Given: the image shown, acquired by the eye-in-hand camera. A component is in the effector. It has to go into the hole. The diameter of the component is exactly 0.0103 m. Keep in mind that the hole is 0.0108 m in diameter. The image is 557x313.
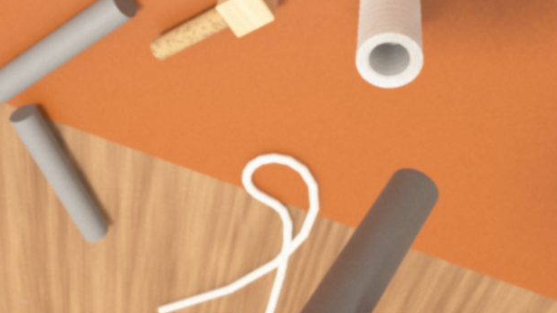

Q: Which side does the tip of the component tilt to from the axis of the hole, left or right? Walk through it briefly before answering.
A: Tip at x=414, y=188
30 mm back along its center line: x=348, y=293
If it were straight, that would be at x=417, y=311
The difference has a component of 69.0 px left
At about 5.84 px/mm, that's 69.0 / 5.84 = 11.8 mm
Its rear end leans asin(11.8 / 30) = 23° that way, so its tip points right
So: right
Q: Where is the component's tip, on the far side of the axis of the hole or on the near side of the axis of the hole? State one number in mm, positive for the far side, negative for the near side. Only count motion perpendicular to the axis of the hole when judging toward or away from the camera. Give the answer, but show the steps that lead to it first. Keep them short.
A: Tip at x=414, y=188, hole at x=389, y=60
Gap along the axis ≈ 51.1 mm
Pushed straight in, it lands at x=410, y=47
Its miss has a component of 12.4 px to the near side
Scale that way ≈ 3.25 px/mm
Offset = 12.4 / 3.25 = 3.8 mm
So: -3.8
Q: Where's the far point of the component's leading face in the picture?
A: x=413, y=207
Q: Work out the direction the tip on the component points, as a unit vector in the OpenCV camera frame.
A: [0.52, -0.57, 0.64]
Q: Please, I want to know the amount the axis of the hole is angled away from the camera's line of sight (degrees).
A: 35 degrees
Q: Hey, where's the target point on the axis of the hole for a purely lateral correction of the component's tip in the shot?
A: x=387, y=201
